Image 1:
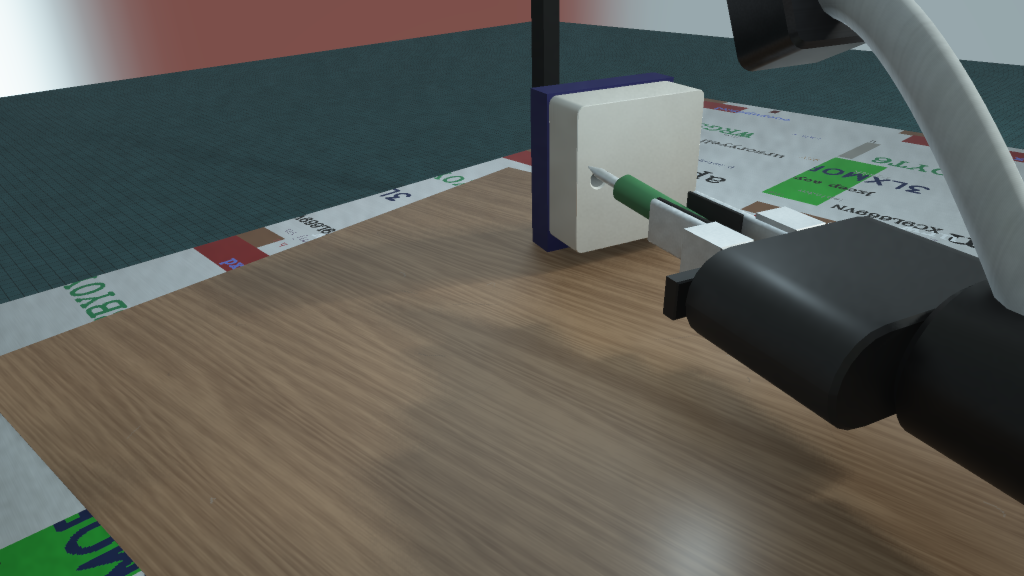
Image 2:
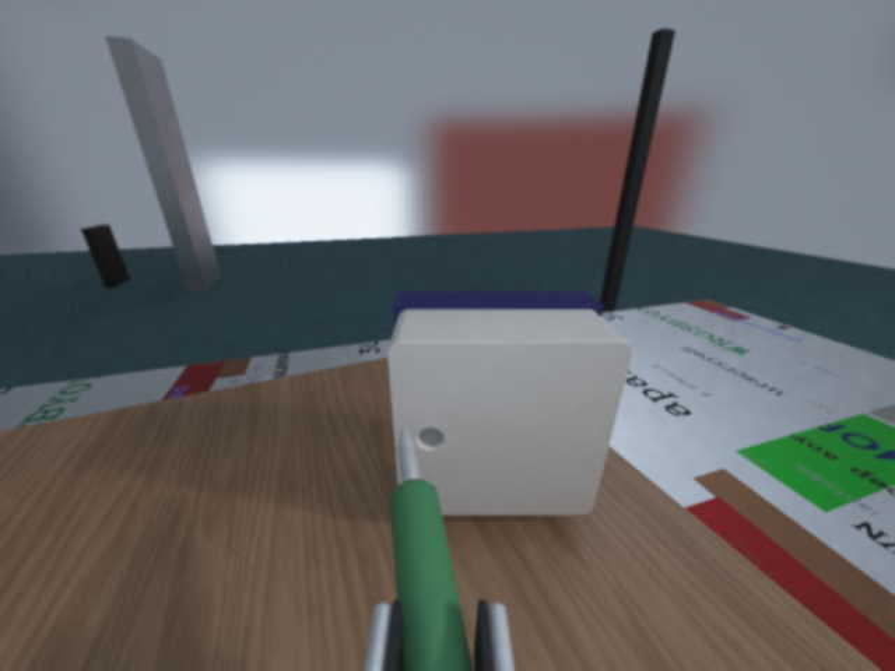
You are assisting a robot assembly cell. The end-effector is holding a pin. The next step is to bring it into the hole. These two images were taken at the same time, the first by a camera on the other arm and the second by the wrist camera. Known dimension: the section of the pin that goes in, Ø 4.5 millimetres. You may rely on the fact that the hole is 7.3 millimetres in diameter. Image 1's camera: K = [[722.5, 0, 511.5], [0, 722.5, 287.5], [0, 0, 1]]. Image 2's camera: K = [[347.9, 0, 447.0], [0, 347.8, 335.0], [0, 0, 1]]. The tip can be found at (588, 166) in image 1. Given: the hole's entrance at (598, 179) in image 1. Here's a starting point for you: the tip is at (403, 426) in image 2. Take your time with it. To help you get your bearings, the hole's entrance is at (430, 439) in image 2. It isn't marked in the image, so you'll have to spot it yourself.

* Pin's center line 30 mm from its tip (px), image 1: (639, 197)
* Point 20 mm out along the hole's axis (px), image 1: (624, 192)
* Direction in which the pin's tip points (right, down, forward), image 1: [-0.61, -0.50, 0.61]
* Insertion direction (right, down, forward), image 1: [-0.44, -0.39, 0.81]
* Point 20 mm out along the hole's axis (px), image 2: (427, 494)
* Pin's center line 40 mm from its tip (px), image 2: (426, 588)
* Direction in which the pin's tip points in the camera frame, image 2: [-0.21, -0.58, 0.79]
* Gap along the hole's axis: 3.4 mm
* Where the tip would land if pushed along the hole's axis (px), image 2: (404, 418)
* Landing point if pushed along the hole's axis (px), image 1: (584, 164)
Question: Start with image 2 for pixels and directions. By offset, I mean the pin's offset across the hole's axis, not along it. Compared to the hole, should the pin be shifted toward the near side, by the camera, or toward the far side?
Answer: Toward the far side, 6.9 mm.
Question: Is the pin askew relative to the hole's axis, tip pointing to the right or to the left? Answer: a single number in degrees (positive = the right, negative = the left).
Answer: -13
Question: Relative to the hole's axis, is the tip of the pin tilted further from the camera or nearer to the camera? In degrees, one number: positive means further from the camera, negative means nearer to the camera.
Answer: -10
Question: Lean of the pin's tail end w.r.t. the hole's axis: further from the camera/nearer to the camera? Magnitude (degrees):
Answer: Further, 10 deg
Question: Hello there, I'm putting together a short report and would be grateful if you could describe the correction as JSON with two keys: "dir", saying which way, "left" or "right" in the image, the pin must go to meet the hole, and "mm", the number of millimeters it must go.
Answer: {"dir": "right", "mm": 8.3}
